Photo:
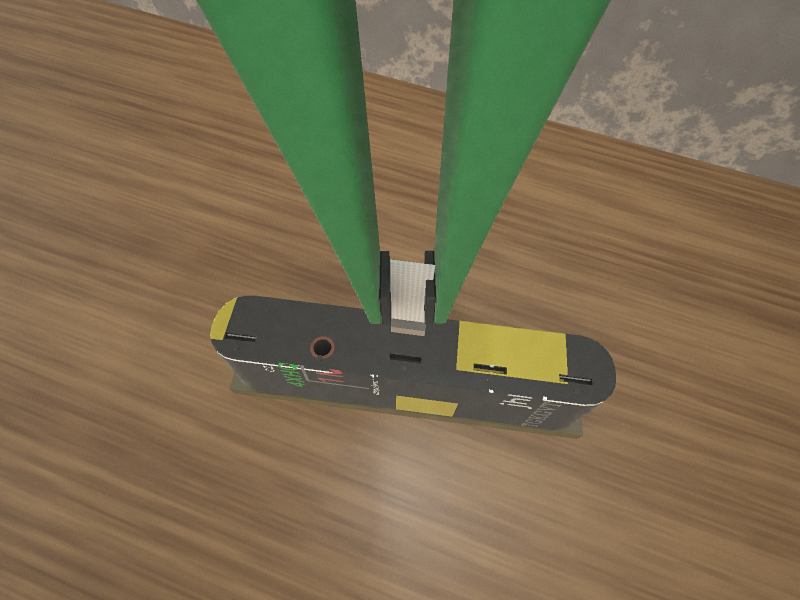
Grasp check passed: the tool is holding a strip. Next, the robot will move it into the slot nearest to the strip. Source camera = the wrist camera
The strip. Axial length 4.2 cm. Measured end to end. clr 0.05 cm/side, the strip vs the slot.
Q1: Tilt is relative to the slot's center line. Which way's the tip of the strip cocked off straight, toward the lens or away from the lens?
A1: Away
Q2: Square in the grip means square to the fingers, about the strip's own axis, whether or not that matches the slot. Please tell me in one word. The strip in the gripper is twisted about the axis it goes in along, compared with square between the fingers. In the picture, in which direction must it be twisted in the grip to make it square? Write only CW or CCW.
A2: CCW
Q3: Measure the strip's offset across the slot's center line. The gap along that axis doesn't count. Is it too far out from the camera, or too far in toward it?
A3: Too far in toward the camera, 2 mm.
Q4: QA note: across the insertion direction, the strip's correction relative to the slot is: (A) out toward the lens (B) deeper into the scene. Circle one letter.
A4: B
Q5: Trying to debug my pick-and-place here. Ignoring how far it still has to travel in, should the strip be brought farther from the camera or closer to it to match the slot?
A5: Farther
